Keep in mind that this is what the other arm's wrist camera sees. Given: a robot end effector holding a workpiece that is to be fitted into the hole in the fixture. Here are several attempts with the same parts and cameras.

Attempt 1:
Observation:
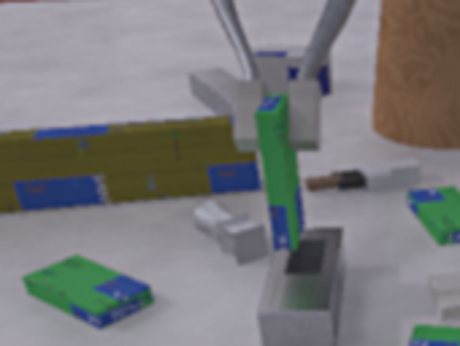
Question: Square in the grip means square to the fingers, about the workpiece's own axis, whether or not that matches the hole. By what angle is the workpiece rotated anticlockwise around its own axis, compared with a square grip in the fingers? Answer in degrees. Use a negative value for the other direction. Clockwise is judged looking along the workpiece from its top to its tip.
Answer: 0

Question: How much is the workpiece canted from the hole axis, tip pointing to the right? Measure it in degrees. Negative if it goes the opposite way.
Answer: 1

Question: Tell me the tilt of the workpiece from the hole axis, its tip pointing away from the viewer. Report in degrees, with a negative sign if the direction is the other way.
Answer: -2
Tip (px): (290, 237)
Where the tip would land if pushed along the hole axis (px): (293, 259)

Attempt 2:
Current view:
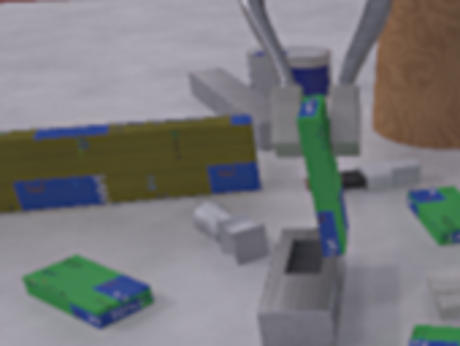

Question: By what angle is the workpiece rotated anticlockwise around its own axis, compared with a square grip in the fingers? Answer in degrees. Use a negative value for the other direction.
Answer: 0

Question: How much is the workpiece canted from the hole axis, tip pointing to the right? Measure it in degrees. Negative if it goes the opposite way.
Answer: 6
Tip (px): (337, 241)
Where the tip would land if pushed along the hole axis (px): (339, 265)

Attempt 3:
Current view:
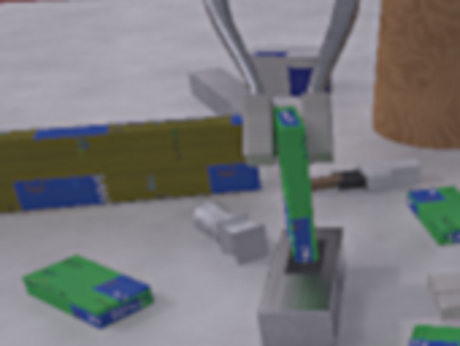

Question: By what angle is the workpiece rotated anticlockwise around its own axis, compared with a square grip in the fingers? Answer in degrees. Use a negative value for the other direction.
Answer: 10

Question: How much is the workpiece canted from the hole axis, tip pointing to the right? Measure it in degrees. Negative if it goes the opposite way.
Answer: 0

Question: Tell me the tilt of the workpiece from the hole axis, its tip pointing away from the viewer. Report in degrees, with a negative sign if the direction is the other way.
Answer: 0
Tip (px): (302, 248)
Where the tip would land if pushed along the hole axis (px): (303, 259)

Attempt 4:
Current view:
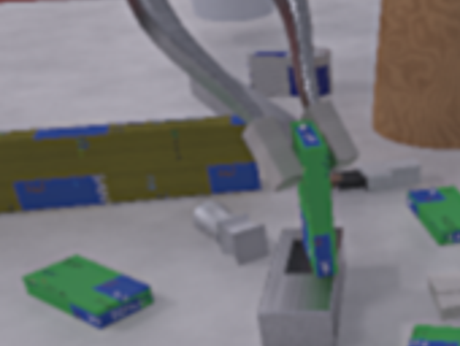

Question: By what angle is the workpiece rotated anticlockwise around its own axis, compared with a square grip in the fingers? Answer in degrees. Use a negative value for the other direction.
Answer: -25

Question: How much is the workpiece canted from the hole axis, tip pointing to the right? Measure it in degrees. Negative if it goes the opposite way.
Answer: 0

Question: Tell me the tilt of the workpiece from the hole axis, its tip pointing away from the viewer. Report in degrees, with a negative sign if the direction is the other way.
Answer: 4
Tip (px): (320, 260)
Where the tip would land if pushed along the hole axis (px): (321, 262)

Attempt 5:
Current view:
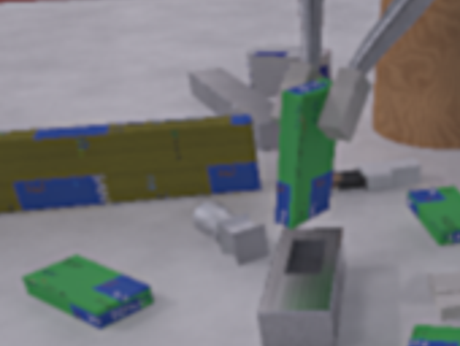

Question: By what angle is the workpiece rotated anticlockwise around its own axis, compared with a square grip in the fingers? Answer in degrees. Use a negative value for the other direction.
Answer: 0

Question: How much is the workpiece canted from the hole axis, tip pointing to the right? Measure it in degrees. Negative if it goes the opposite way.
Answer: -10

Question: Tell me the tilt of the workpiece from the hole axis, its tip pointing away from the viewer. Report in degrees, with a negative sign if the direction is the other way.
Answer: 4
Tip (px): (302, 217)
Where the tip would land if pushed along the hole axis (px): (306, 248)

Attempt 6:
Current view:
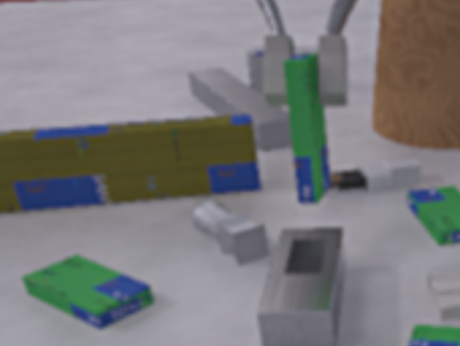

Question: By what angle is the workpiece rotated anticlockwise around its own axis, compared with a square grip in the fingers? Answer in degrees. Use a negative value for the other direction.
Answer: -5

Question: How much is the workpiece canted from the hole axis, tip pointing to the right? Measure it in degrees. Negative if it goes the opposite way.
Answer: 0

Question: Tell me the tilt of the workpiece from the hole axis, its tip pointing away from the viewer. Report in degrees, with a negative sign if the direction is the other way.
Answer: -7
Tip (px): (315, 195)
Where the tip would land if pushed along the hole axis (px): (319, 241)

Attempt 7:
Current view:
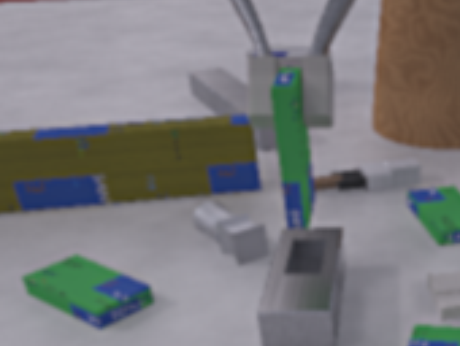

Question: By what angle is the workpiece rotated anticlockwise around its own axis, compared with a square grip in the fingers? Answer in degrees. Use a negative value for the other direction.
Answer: 0

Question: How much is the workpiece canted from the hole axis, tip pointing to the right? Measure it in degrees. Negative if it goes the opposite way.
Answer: 0

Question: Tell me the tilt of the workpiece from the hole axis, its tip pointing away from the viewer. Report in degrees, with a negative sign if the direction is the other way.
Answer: 0
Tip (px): (301, 215)
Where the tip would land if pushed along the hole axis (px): (306, 255)

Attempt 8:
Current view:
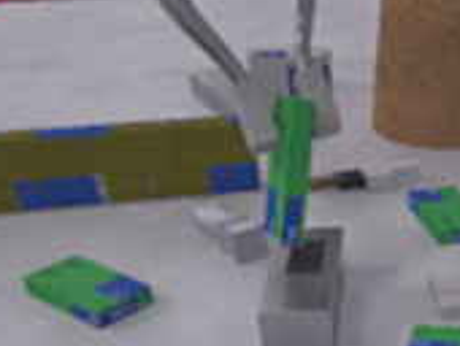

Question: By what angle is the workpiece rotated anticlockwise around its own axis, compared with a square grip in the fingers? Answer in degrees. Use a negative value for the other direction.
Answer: 3

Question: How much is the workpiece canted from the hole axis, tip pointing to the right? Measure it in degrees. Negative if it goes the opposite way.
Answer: -12

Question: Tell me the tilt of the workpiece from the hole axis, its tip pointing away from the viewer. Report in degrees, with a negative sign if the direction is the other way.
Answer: -13
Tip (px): (282, 238)
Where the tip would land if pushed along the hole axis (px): (286, 266)
